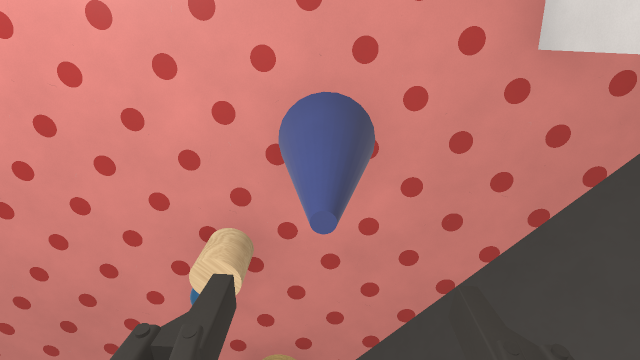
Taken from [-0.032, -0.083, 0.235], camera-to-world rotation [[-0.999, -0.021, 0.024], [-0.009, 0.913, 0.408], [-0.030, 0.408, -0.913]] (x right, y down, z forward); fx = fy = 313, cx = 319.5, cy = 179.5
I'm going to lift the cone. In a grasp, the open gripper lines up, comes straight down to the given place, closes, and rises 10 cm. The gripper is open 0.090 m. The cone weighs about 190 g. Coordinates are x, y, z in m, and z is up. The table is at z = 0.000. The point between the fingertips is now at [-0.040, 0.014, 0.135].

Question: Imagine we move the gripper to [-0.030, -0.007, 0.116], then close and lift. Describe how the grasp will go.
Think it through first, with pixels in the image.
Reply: Open fingertips: [221, 222] and [424, 231]
Their height above the table: 0.116 m
Way in: clear.
The fingers overlap it by 0.003 m from their tips.
Width at the pads: 0.012 m
Once gripped, the pads press on it about 15° from head-on.
Weight: about 190 g
Center of mass: [325, 156], 0.001 m horizontally from the middle of where it's gripped
The pads can hold that.
Answer: It's held firmly, and lifts cleanly.

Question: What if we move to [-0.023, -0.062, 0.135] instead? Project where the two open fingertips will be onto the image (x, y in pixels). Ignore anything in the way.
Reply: [159, 106] and [442, 118]
